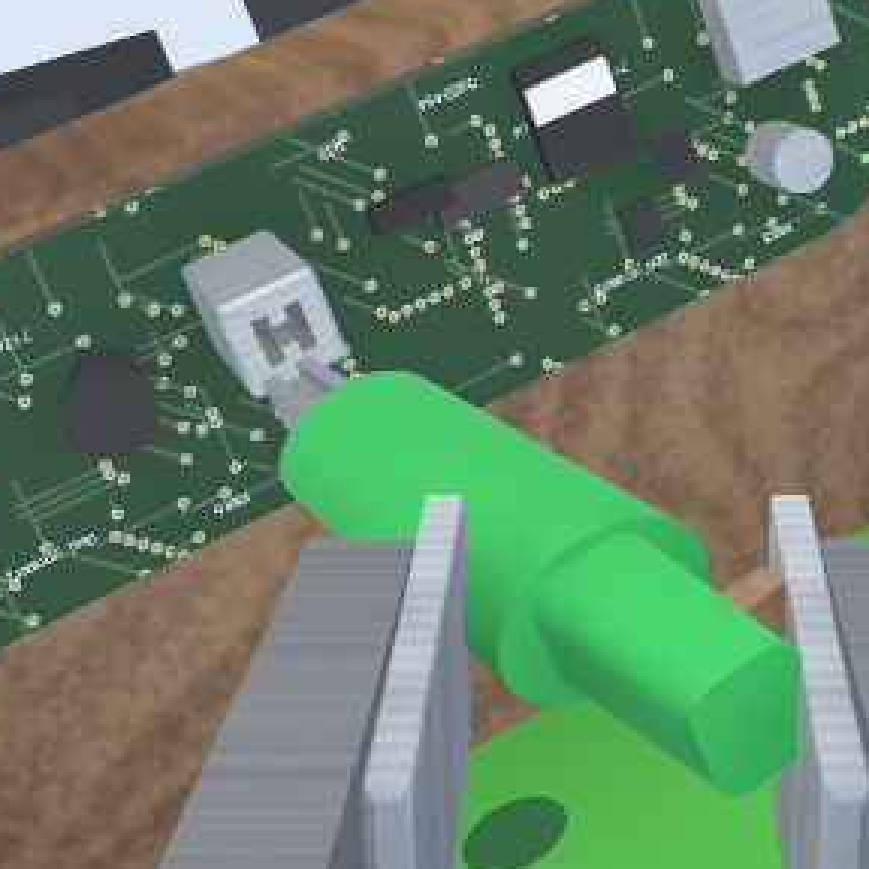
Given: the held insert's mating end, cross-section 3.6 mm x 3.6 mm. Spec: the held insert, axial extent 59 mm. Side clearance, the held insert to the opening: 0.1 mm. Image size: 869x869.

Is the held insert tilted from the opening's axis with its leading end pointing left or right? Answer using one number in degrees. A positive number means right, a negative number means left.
-3
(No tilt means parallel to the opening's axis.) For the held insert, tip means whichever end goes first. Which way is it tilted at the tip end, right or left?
left
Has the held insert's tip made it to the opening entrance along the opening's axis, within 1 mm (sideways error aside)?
No
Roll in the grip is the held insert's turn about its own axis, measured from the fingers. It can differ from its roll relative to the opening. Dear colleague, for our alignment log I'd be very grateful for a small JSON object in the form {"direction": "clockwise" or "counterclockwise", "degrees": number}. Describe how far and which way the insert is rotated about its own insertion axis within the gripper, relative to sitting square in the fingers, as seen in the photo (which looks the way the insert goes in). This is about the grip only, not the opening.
{"direction": "counterclockwise", "degrees": 24}
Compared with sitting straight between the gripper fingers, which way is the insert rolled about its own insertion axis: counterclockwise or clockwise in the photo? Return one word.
counterclockwise
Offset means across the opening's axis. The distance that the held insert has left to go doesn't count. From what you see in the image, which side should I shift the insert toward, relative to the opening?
The right
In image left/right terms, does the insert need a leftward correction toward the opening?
No
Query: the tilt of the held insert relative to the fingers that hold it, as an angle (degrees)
28°
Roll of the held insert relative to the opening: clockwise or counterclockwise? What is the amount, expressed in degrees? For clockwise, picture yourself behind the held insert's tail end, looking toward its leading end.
Counterclockwise, 2°
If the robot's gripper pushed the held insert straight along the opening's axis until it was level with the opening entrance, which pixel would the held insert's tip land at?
(256, 346)
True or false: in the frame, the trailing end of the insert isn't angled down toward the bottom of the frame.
True
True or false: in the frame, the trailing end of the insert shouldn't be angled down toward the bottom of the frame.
False
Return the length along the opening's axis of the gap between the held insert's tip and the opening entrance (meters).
0.0121 m
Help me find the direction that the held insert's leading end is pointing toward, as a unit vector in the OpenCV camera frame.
[-0.45, -0.12, 0.89]
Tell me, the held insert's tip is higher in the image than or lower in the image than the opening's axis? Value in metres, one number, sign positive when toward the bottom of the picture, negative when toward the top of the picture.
0.0007
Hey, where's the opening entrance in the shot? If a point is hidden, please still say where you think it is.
(284, 333)
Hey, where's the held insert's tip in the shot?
(296, 391)
